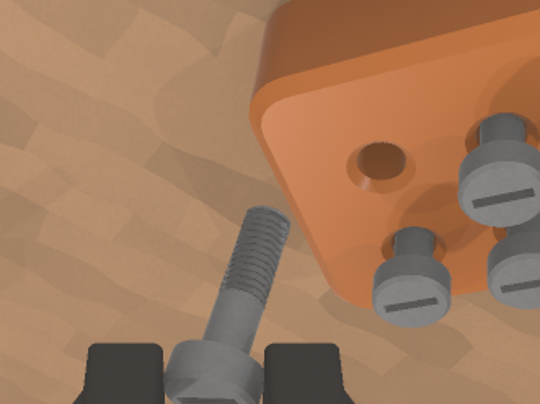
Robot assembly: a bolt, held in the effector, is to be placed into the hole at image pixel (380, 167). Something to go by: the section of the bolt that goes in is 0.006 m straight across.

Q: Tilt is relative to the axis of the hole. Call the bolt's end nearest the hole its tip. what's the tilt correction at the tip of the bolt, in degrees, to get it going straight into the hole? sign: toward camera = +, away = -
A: -10°

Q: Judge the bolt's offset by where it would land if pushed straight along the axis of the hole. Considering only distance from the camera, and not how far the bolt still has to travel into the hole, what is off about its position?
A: It is too close to the camera

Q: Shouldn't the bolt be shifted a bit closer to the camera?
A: No

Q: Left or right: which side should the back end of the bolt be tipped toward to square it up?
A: Right

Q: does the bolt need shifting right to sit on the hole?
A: yes

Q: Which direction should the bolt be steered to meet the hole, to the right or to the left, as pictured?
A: It should be steered to the right.
